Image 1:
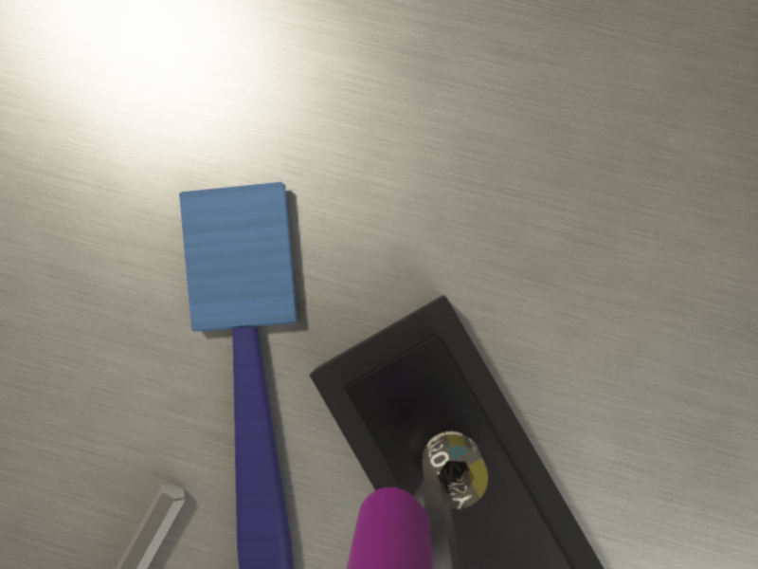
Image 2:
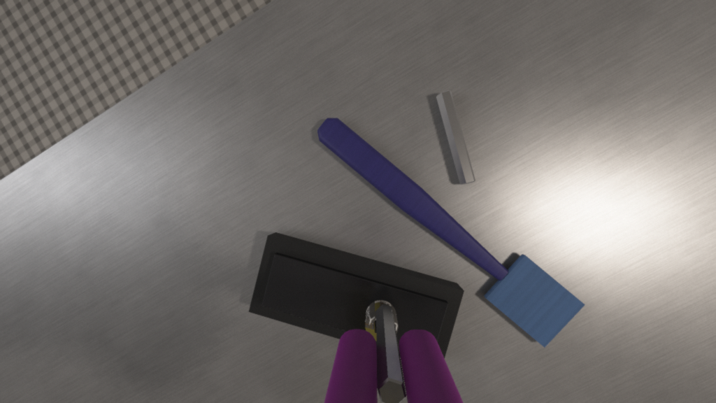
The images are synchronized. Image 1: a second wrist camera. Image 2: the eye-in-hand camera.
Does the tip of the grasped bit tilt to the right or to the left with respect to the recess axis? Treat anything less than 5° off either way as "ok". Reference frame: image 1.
ok
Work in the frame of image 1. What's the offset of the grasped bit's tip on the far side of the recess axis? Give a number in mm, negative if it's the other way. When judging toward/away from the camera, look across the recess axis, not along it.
2.8
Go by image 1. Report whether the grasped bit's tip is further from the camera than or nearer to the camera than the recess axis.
Further
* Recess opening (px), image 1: (455, 477)
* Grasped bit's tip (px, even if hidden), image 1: (431, 495)
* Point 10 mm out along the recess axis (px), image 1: (460, 495)
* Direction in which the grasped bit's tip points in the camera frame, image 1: [0.06, -0.02, 1.00]
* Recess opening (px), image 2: (381, 326)
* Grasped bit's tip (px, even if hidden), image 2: (384, 312)
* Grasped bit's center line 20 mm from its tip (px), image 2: (386, 336)
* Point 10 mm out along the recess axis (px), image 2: (382, 338)
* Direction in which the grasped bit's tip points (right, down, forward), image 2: [0.06, -0.02, 1.00]
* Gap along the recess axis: 1.2 mm
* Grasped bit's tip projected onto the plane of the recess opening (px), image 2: (384, 311)
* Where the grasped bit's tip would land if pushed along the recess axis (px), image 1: (430, 493)
